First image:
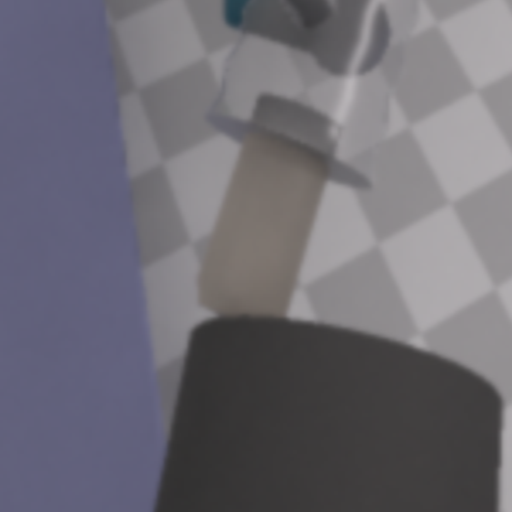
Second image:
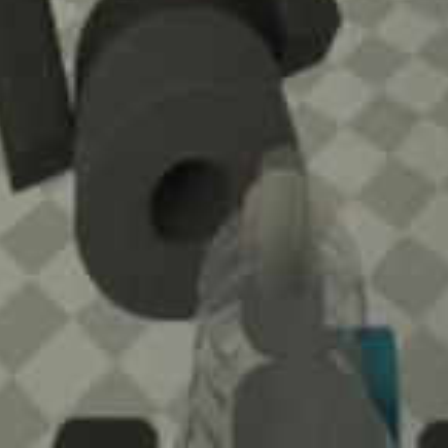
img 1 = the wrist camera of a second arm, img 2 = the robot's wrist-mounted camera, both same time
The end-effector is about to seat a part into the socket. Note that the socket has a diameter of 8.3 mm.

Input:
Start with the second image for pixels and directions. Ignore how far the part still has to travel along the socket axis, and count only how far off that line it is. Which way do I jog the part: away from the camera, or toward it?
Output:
toward

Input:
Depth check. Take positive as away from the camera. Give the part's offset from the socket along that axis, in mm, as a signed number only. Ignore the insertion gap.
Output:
+1.7

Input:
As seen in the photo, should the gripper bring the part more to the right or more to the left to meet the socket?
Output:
It should bring it more to the left.

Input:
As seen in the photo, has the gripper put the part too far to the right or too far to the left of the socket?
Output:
It has put it too far to the right.

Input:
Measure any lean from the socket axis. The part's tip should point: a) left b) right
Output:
a

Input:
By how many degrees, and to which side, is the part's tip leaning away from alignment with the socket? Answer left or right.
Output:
9 degrees, right

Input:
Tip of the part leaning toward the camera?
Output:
No
